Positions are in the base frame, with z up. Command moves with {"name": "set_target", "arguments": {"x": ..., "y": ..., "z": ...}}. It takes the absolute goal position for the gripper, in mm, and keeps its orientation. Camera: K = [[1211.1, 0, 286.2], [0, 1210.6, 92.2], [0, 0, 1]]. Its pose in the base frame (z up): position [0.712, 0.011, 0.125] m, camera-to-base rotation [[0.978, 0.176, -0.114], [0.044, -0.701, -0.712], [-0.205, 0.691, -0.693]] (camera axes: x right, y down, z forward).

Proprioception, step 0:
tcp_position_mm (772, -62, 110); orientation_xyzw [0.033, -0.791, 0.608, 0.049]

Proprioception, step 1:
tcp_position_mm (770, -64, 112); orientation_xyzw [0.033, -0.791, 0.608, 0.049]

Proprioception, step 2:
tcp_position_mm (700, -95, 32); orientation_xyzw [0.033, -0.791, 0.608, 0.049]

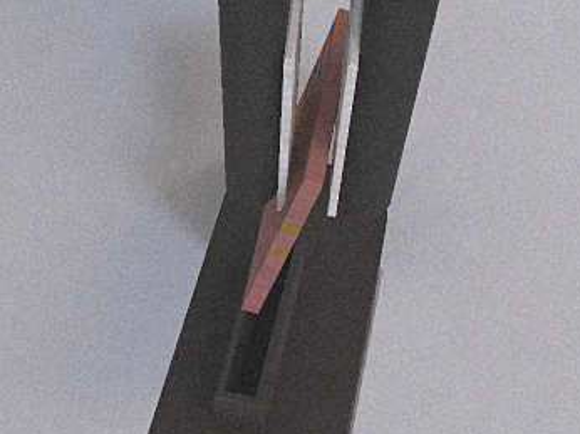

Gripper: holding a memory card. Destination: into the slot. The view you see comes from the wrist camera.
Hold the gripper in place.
{"name": "set_target", "arguments": {"x": 700, "y": -95, "z": 32}}

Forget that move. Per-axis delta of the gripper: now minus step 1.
(-70, -31, -80)

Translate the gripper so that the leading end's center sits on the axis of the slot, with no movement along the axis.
{"name": "set_target", "arguments": {"x": 701, "y": -95, "z": 37}}
